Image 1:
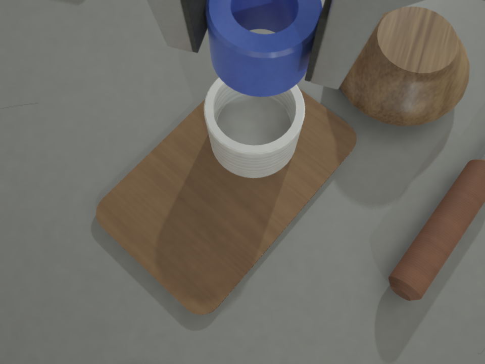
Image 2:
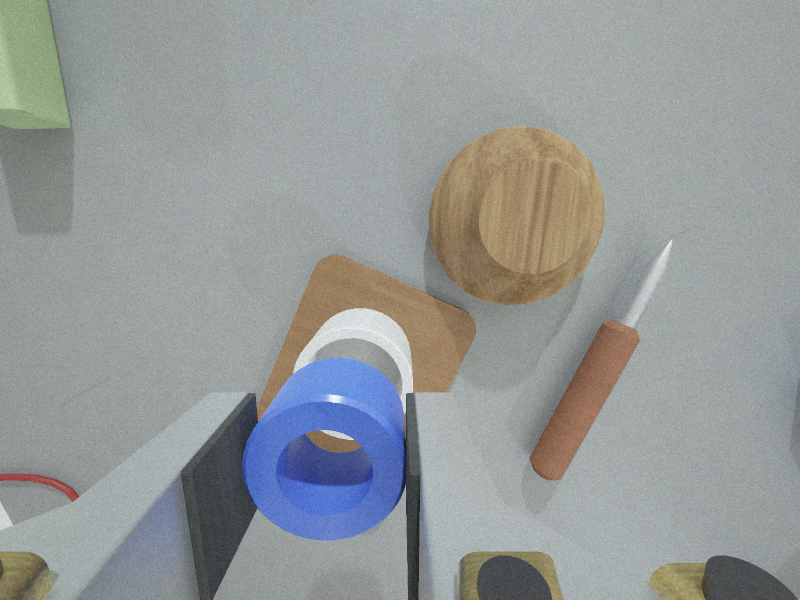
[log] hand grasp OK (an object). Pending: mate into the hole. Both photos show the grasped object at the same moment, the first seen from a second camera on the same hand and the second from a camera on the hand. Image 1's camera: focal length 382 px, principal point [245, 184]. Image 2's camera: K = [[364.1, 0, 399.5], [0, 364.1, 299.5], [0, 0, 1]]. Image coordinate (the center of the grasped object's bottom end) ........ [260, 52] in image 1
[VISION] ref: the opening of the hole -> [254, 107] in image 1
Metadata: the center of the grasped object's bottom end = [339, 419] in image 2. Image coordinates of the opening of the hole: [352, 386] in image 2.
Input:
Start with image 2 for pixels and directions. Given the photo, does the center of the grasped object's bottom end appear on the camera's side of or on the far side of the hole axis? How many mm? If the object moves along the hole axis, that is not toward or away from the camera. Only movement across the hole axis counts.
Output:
Camera's side, 2.9 mm

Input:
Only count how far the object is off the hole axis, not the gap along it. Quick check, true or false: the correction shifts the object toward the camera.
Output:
False
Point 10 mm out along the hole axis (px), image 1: [254, 87]
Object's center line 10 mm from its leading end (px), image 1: [263, 22]
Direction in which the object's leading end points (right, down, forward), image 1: [-0.02, 0.30, 0.95]
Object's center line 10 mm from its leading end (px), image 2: [330, 453]
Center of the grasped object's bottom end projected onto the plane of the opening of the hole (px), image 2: [353, 374]
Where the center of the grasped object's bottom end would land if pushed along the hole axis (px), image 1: [258, 98]

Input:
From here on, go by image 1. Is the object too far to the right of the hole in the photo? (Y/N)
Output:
Y

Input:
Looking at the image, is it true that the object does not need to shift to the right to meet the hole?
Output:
Yes
